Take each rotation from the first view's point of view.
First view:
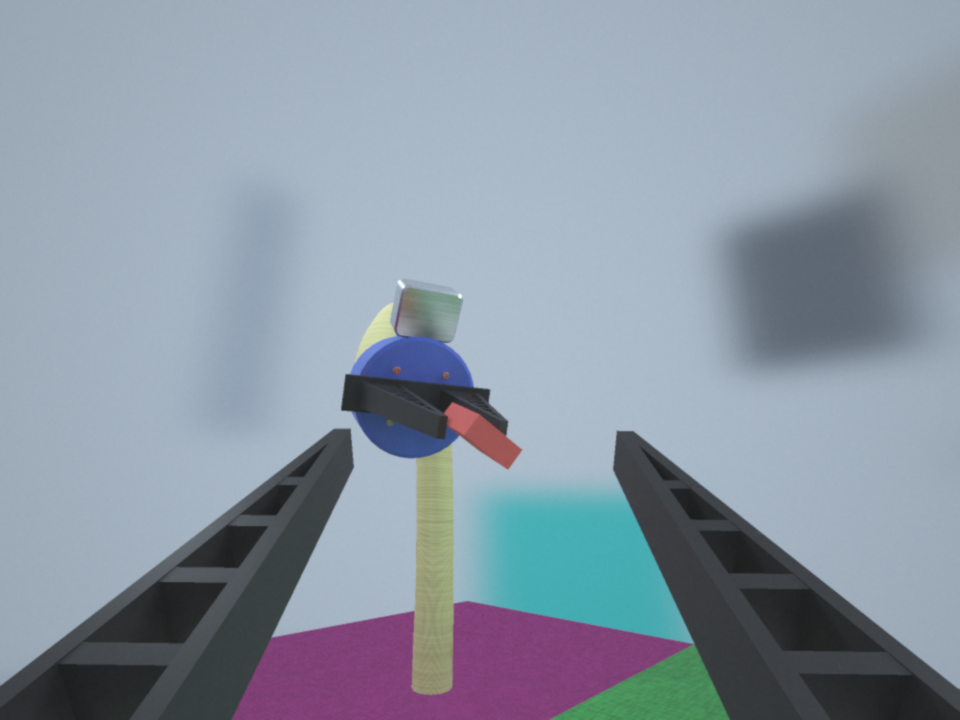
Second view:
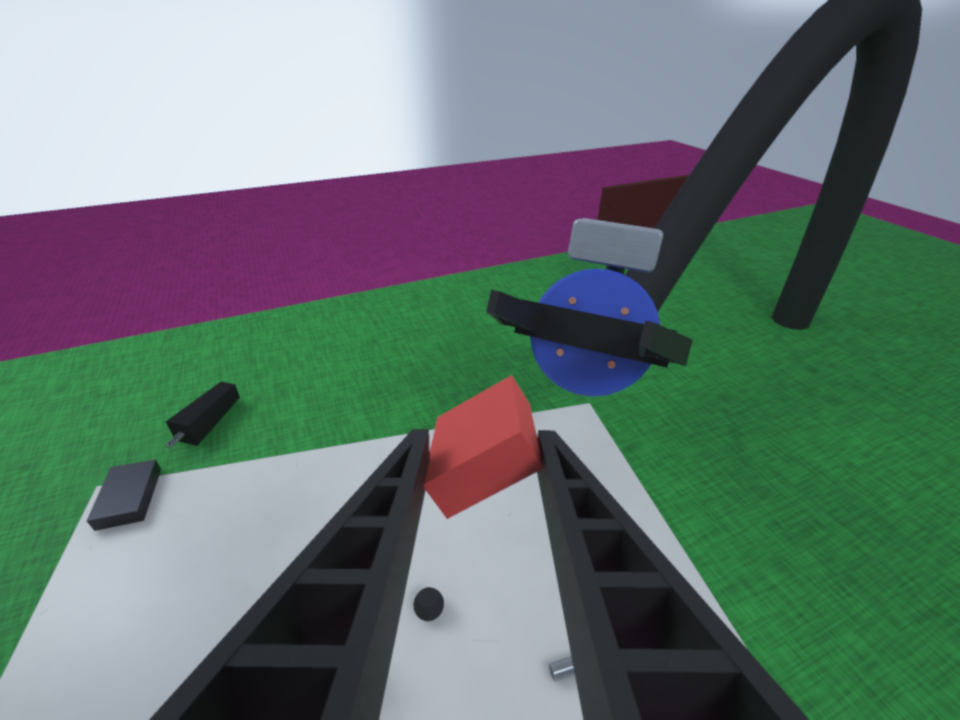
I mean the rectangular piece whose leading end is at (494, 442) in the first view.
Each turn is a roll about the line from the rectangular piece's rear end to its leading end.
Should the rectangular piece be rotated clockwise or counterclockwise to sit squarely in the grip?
counterclockwise
